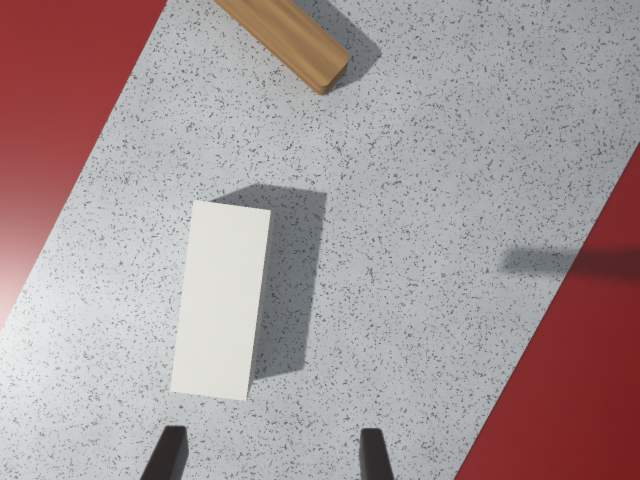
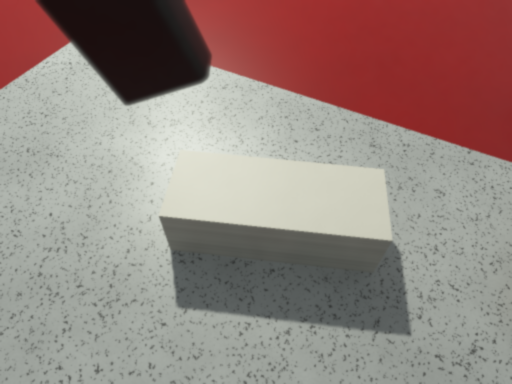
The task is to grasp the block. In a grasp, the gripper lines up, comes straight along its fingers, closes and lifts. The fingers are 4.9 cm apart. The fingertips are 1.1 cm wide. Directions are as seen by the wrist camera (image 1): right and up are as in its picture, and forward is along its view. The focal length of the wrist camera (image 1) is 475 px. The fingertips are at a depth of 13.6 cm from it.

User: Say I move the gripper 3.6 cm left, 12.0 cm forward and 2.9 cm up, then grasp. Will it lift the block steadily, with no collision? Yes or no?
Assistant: Yes

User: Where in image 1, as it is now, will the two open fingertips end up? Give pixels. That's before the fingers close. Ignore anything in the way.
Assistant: [183, 292] and [274, 293]

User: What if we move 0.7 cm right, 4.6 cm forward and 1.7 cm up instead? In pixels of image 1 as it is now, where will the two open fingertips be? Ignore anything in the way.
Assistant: [239, 346] and [367, 348]

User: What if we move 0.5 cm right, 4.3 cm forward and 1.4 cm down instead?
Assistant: [233, 429] and [363, 431]

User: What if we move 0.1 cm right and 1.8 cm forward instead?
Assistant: [206, 417] and [358, 419]

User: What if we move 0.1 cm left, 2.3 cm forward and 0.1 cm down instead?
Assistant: [204, 415] and [351, 417]
